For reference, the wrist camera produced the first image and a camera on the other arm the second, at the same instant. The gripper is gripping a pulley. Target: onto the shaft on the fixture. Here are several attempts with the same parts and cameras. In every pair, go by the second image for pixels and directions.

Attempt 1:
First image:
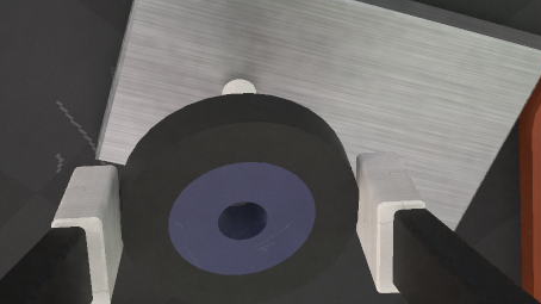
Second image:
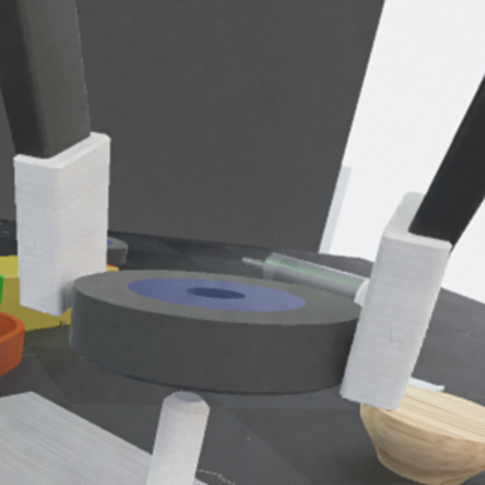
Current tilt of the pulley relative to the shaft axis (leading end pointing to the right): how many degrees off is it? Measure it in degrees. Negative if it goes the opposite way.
5

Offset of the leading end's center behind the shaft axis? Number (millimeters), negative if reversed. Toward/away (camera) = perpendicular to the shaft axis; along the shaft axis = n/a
-1

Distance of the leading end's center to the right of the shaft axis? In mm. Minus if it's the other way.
2

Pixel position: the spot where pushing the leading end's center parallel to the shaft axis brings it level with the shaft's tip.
[197, 400]

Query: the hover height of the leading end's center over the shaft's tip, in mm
8

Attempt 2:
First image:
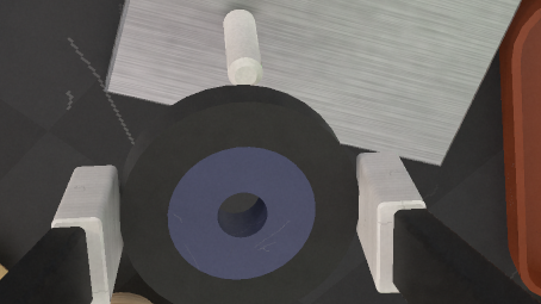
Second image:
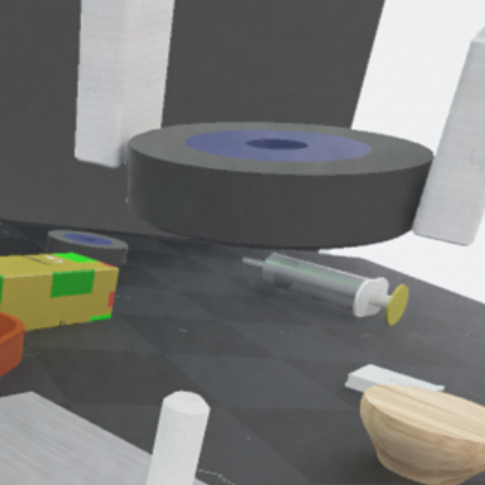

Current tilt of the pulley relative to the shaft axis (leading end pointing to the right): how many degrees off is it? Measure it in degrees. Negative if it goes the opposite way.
7

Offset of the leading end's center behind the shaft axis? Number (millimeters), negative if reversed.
8

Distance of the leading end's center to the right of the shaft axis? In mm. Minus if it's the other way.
6

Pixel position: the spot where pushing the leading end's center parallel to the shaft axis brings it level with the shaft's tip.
[226, 390]

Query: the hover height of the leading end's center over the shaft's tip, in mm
33

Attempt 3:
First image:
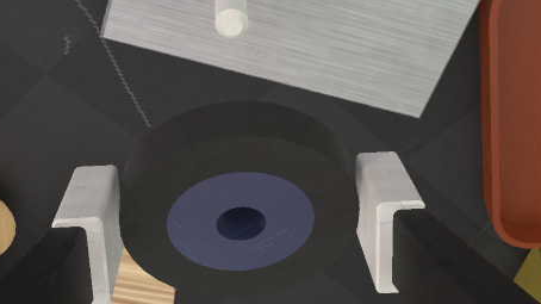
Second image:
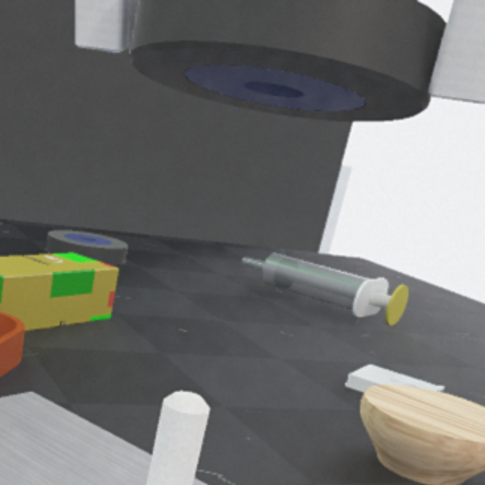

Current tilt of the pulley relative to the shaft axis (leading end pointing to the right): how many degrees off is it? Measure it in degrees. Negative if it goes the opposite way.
0

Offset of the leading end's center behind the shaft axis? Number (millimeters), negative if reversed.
9

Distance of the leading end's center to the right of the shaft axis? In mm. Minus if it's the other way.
3

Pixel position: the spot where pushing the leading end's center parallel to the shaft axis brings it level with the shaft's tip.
[207, 384]

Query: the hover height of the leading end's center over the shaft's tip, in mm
51

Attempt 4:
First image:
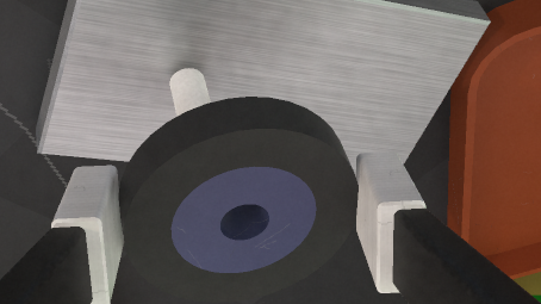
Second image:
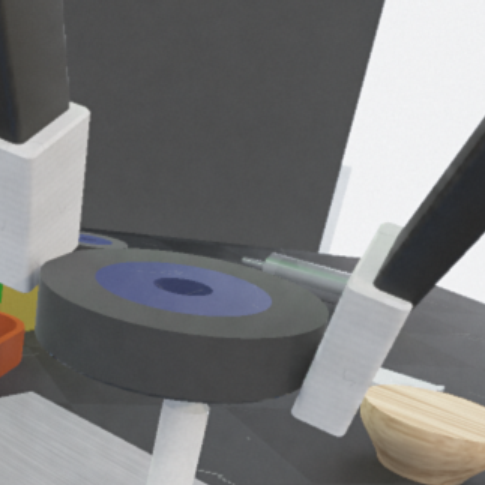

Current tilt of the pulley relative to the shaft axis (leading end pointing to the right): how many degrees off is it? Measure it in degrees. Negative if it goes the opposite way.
1

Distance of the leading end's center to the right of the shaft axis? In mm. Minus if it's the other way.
-4

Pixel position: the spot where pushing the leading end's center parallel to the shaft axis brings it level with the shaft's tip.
[163, 393]

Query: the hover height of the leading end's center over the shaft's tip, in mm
9

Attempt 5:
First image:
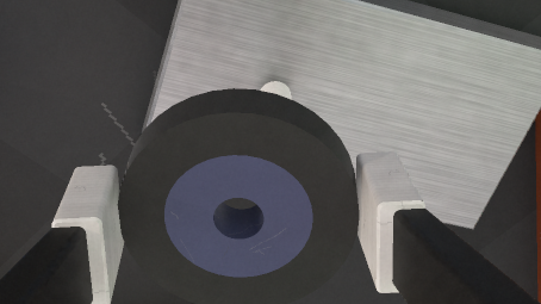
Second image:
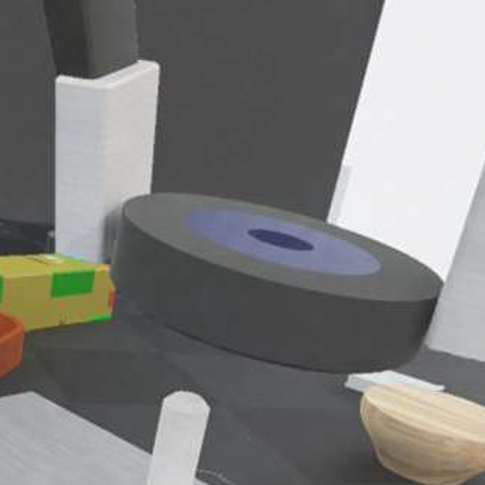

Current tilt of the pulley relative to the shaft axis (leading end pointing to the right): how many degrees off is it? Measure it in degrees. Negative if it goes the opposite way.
-3

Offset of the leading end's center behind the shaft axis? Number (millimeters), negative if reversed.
-9

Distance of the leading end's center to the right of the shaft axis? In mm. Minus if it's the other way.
8

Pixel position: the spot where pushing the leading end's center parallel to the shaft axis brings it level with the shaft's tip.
[231, 425]

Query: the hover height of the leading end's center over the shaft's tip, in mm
20

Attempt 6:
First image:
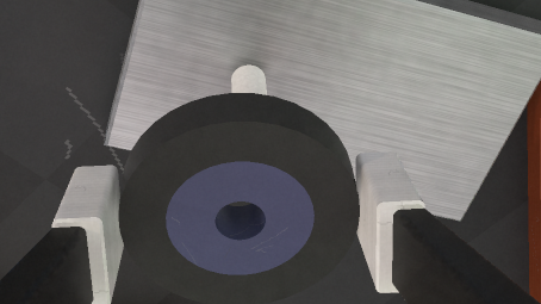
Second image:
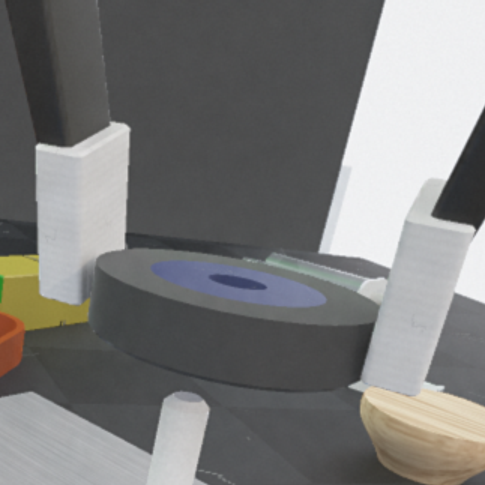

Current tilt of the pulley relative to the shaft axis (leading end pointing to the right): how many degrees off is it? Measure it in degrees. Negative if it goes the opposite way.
0

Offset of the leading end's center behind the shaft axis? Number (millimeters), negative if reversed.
1

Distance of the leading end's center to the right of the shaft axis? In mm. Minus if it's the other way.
4

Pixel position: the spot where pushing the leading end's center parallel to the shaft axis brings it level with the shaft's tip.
[210, 399]

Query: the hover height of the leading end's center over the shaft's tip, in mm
11
